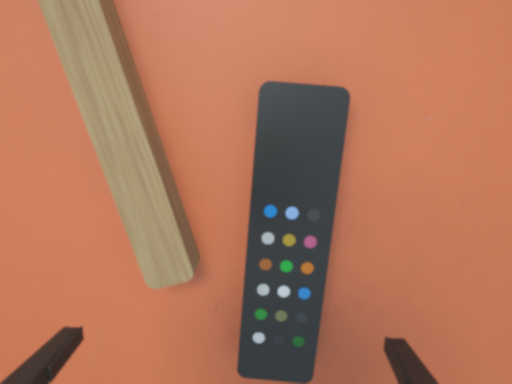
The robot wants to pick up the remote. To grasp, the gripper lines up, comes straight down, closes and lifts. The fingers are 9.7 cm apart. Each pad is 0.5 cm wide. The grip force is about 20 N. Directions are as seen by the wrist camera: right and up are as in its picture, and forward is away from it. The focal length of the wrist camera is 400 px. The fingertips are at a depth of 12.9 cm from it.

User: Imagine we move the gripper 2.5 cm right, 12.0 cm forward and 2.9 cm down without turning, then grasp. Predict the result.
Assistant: It's held firmly, and lifts cleanly.

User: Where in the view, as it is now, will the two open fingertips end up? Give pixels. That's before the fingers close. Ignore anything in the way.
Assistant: (205, 311) and (361, 316)

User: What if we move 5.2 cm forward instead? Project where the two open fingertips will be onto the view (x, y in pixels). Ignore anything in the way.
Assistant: (132, 292) and (346, 299)

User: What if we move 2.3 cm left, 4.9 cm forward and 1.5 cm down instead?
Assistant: (78, 328) and (295, 335)

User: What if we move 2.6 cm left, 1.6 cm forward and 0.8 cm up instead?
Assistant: (32, 294) and (298, 302)
